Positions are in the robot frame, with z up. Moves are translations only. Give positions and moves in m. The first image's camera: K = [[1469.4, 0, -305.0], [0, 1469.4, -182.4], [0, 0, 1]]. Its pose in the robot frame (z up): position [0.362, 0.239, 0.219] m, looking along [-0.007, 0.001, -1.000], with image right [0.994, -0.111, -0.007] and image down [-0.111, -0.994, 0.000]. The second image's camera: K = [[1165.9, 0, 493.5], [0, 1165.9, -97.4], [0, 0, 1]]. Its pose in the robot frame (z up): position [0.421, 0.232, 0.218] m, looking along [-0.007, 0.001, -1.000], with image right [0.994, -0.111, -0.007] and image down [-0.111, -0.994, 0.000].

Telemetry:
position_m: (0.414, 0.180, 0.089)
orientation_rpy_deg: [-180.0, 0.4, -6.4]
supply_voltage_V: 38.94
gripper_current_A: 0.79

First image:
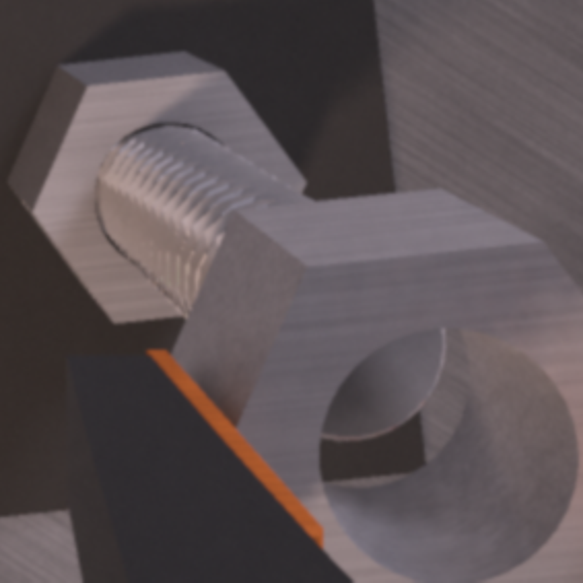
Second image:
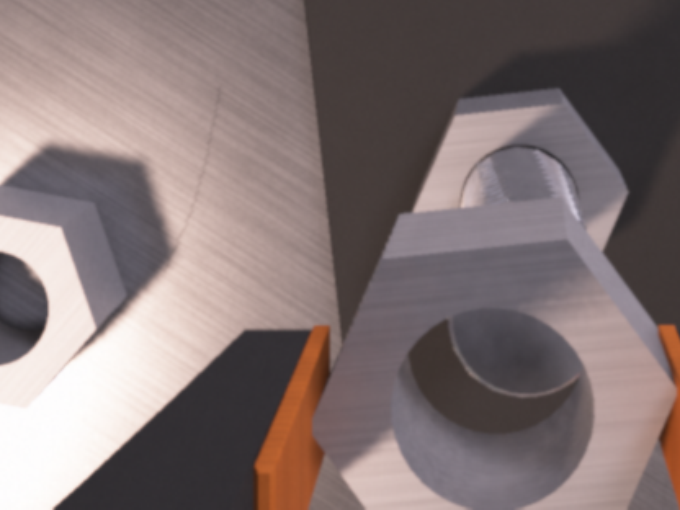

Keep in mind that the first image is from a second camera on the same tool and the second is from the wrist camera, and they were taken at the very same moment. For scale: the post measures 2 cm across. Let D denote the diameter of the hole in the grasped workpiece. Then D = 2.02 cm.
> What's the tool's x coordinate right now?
0.414
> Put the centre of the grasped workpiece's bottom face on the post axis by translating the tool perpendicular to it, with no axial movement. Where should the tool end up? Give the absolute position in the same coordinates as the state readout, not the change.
(0.418, 0.179, 0.089)
